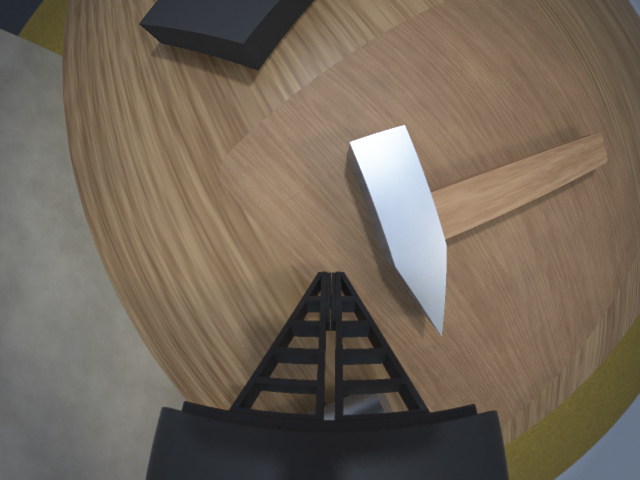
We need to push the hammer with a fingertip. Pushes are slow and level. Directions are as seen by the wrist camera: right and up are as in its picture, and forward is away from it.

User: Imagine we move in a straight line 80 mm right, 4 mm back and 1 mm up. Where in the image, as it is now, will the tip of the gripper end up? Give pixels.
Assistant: [469, 273]

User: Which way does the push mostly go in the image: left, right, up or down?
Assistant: right

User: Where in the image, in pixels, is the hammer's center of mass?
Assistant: [421, 213]

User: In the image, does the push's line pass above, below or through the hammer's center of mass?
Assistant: Below it

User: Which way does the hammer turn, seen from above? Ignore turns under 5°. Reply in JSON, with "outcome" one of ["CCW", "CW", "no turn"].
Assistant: {"outcome": "CCW"}
